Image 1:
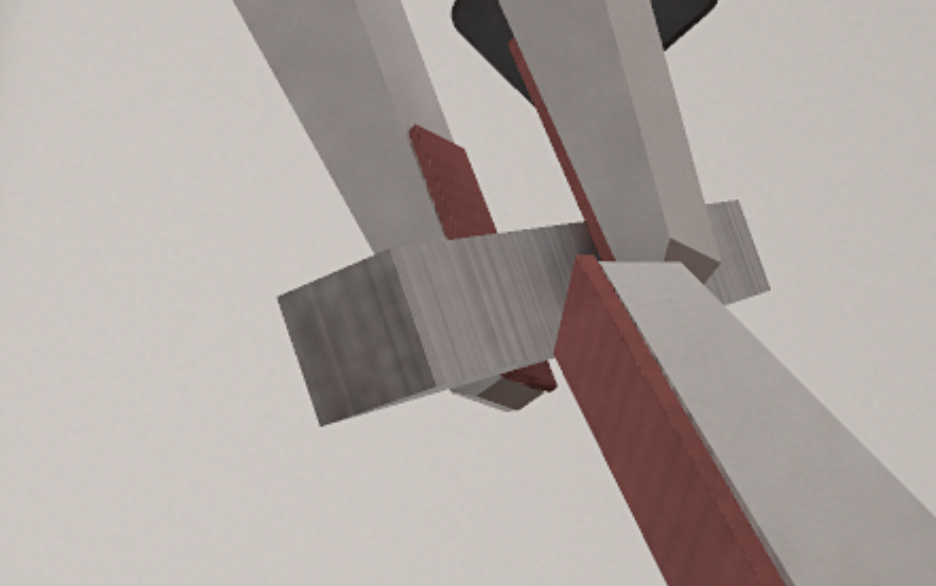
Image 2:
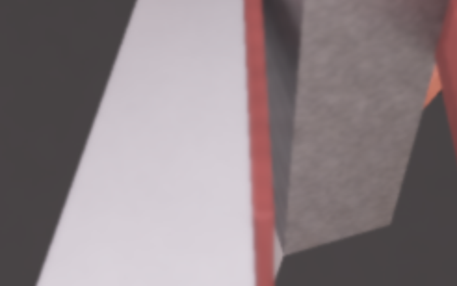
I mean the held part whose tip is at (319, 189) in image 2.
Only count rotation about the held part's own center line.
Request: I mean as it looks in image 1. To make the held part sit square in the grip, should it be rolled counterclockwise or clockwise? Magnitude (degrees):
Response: Counterclockwise, 15°

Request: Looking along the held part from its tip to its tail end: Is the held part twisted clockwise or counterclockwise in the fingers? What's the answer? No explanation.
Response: Clockwise
